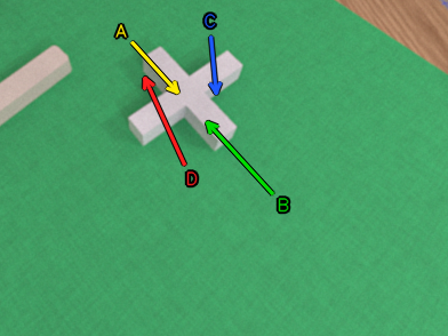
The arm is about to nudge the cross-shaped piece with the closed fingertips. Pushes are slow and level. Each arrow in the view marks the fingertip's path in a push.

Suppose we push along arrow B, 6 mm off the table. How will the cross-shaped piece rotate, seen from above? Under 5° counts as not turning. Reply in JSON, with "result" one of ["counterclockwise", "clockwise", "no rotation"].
{"result": "no rotation"}
